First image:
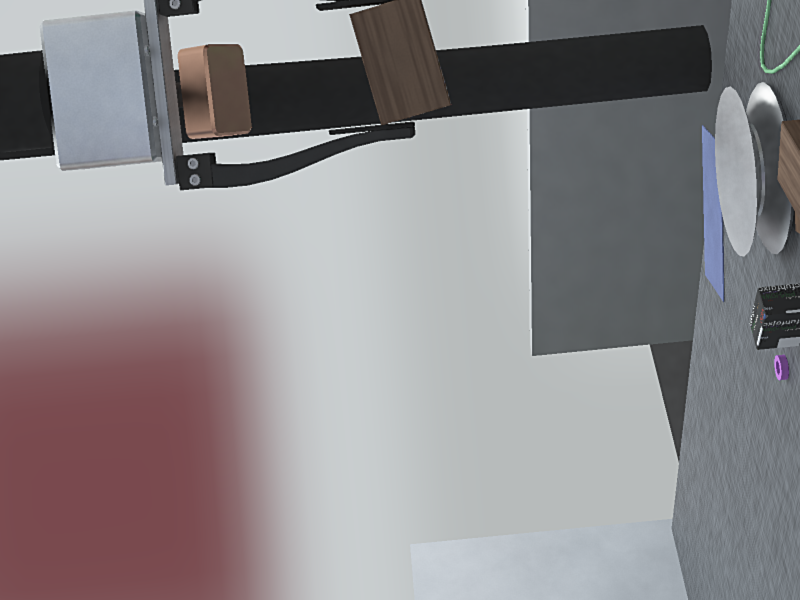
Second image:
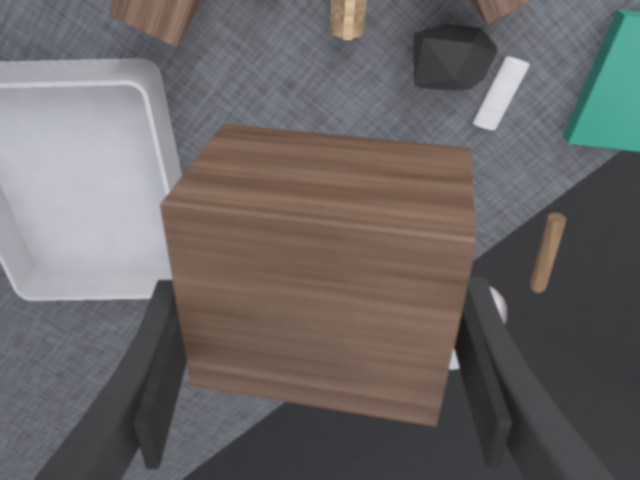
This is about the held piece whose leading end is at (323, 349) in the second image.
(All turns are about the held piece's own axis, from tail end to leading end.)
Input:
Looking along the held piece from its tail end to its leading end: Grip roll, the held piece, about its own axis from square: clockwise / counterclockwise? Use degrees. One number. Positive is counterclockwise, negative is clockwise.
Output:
-11

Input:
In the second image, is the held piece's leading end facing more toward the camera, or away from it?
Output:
Away
